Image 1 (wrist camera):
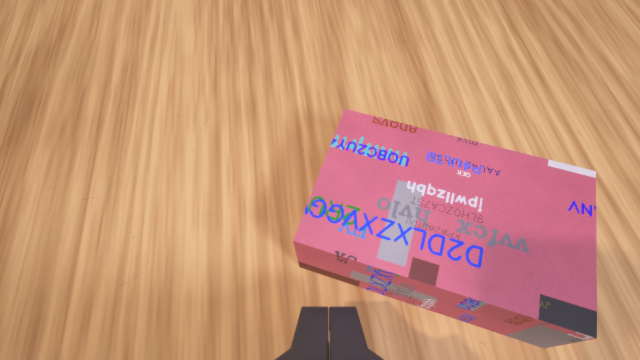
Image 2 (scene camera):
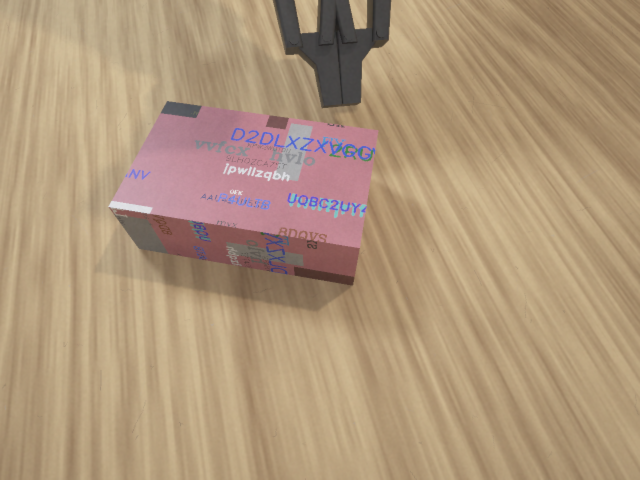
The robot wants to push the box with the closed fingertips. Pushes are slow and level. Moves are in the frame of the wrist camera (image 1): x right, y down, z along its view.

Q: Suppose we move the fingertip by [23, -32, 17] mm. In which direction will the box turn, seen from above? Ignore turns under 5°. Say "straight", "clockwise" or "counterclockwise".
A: clockwise

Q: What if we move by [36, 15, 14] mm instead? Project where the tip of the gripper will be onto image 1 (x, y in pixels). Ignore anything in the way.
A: [425, 346]

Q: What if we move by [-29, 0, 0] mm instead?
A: [243, 321]

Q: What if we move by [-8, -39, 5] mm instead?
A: [305, 203]

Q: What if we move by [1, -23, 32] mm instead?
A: [328, 236]
